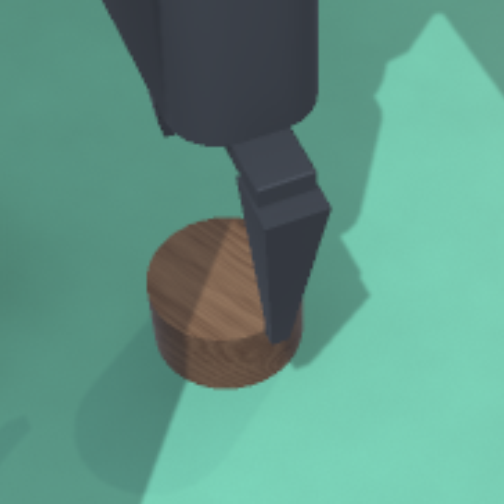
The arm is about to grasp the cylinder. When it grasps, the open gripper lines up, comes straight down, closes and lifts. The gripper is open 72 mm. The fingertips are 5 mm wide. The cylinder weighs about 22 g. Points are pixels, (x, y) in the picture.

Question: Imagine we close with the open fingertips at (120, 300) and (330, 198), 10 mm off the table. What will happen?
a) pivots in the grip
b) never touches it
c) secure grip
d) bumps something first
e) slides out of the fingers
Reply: e
